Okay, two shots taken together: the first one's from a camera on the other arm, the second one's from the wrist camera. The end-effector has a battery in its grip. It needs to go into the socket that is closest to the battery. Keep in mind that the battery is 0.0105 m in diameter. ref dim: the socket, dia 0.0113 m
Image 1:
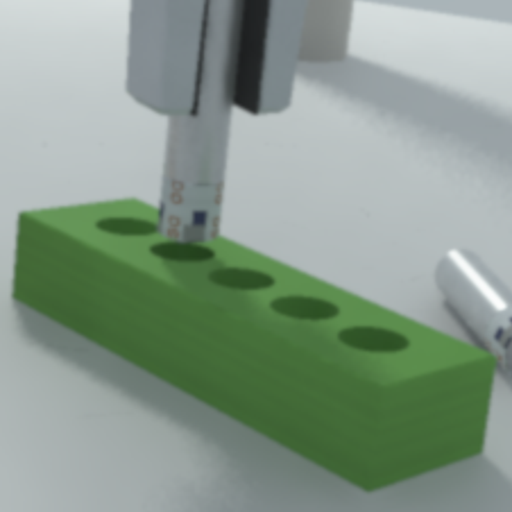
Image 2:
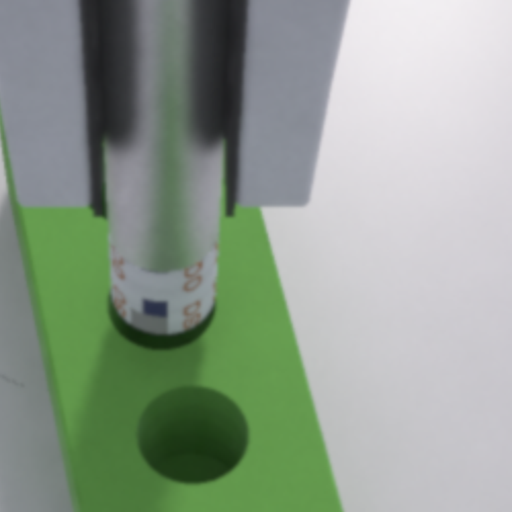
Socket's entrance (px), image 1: [182, 251]
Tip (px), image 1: [188, 234]
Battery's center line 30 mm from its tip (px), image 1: [205, 63]
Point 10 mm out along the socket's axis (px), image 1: [188, 196]
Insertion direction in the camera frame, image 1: [-0.14, 0.97, 0.21]
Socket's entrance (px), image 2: [161, 303]
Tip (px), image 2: [163, 291]
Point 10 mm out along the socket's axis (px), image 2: [161, 243]
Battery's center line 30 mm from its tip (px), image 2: [163, 75]
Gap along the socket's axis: 3.4 mm
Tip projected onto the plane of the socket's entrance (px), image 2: [163, 311]
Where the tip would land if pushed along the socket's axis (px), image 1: [186, 253]
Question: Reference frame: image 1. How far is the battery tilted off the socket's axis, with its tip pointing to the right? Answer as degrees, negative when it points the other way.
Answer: 0.0
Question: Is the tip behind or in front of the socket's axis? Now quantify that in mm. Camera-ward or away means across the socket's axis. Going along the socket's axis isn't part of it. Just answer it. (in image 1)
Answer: In front, 0.7 mm
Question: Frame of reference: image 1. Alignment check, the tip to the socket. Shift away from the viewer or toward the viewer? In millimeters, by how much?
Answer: Away, 0.7 mm
